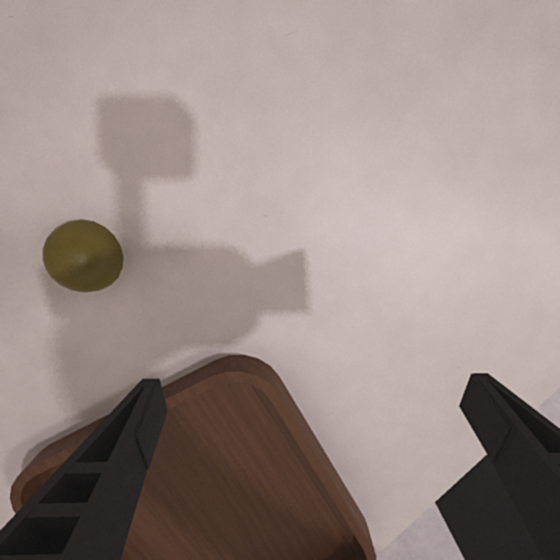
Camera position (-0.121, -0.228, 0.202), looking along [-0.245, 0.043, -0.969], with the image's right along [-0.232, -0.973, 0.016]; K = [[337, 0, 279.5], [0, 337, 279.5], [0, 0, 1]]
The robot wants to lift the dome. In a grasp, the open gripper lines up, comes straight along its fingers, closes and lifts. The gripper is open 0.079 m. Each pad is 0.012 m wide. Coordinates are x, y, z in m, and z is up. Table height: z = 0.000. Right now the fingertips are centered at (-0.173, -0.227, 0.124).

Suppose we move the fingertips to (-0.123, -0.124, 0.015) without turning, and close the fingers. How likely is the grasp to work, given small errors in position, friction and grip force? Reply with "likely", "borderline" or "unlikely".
borderline
